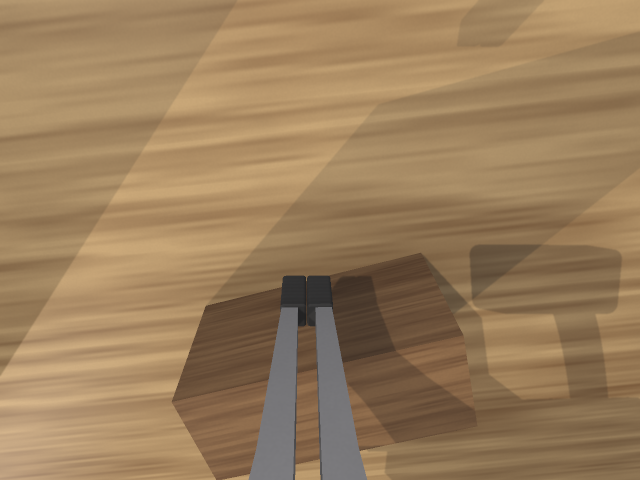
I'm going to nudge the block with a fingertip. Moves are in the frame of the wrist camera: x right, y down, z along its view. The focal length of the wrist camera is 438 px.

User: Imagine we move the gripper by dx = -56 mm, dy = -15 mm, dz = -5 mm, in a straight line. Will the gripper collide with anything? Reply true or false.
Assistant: false
